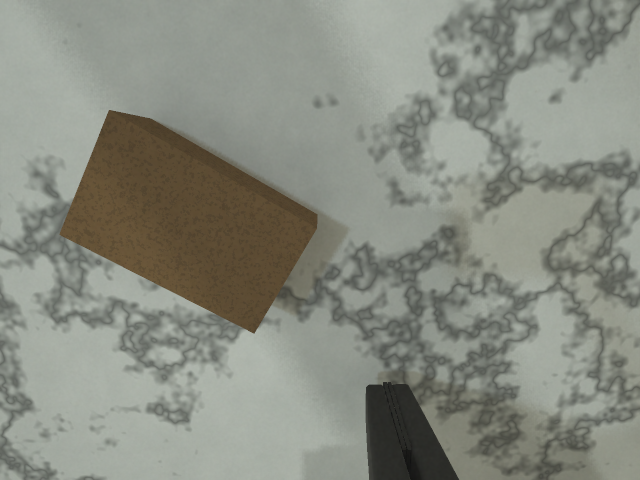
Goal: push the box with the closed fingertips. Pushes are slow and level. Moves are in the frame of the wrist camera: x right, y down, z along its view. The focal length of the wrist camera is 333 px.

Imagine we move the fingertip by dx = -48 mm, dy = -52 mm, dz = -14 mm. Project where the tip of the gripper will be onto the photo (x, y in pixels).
[254, 263]

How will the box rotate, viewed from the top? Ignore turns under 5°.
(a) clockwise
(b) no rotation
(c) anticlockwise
b

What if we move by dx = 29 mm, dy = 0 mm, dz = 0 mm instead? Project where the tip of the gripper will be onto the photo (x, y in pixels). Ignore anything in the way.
[461, 397]
